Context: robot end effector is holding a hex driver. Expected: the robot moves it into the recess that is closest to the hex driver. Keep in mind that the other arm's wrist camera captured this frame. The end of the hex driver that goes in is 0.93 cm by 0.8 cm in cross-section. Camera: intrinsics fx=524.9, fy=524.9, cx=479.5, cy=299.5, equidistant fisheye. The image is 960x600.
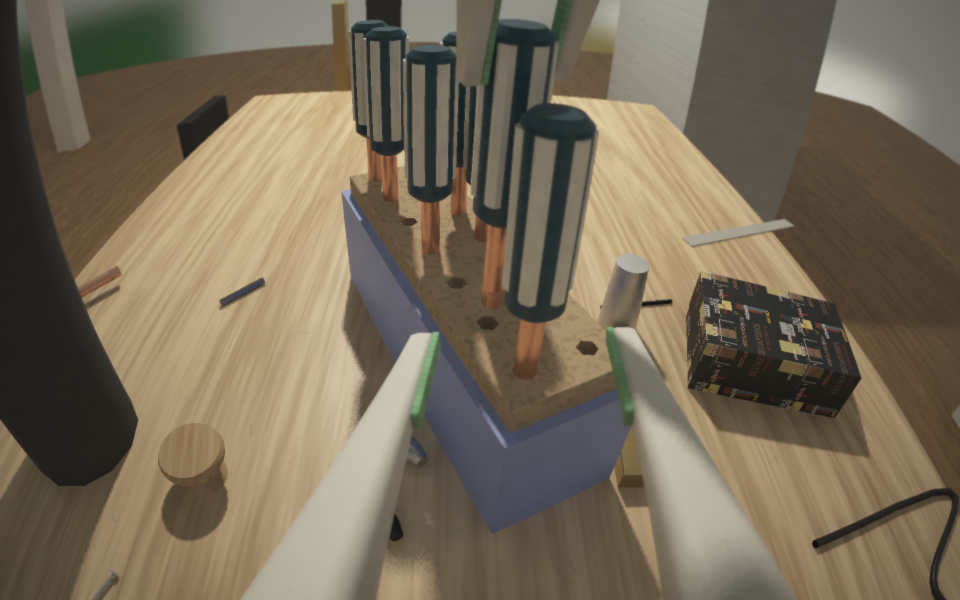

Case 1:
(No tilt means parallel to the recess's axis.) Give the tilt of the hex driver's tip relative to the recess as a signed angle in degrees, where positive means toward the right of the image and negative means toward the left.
-2°
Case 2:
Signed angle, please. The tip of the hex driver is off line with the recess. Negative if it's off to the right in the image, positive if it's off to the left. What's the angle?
2°
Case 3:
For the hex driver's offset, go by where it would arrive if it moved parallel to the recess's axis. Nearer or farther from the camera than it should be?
farther
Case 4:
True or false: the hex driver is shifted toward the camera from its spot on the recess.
False
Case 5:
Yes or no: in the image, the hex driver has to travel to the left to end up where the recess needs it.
Yes
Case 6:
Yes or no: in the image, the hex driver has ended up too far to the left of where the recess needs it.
No
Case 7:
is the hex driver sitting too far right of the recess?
yes
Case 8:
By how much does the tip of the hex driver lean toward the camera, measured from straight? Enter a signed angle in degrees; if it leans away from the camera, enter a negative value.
-2°
